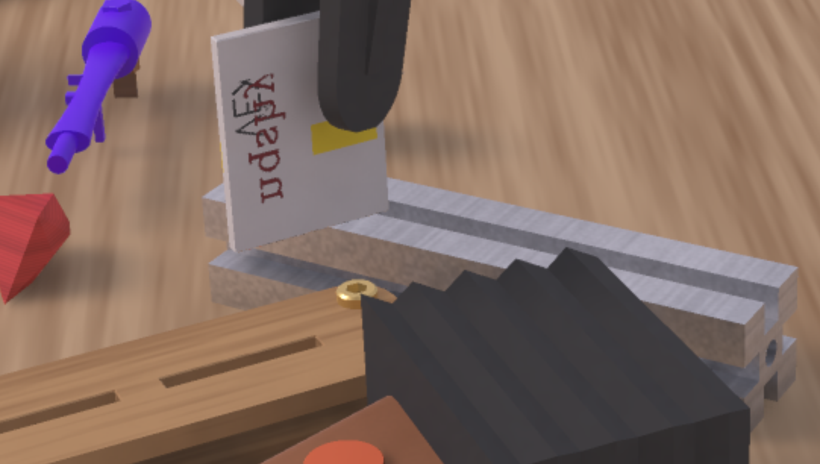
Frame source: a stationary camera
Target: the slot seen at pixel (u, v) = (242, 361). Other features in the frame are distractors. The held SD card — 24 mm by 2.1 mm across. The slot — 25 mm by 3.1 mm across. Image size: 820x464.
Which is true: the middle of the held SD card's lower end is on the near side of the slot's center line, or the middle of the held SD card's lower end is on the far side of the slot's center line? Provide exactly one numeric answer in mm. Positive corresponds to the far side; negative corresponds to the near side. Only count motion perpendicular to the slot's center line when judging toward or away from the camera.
-10
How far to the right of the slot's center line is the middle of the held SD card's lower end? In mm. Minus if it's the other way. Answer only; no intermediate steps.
11
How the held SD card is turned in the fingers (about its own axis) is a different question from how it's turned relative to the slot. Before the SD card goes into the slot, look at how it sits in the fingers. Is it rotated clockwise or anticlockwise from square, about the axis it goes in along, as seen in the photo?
It's rotated clockwise from square.
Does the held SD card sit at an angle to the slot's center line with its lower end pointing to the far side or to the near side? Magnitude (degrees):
0°
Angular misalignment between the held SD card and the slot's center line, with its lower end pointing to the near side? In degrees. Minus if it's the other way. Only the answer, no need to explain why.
0
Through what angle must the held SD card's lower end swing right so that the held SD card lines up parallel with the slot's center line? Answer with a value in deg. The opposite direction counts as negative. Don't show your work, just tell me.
0
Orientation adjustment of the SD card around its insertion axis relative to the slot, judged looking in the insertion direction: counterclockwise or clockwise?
clockwise
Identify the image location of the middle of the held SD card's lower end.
(310, 229)
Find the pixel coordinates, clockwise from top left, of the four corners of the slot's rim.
(159, 378), (315, 335), (323, 344), (166, 387)
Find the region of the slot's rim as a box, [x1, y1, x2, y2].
[159, 335, 323, 387]
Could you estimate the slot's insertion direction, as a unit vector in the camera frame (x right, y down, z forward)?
[0.05, 0.92, 0.40]
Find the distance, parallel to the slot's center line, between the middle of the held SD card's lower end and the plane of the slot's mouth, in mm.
26 mm
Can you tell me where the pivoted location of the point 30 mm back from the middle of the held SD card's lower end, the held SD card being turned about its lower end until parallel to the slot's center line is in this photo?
(295, 33)
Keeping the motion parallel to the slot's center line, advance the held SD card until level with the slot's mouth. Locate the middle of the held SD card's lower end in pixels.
(322, 387)
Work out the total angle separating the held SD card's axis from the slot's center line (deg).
0°
